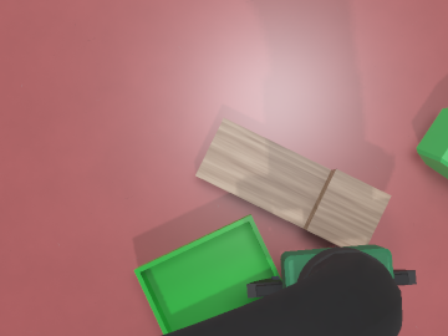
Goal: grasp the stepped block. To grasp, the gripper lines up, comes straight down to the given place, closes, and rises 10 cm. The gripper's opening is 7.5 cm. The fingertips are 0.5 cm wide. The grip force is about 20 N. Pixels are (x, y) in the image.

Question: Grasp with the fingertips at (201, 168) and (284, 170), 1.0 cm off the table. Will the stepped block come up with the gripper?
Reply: No.
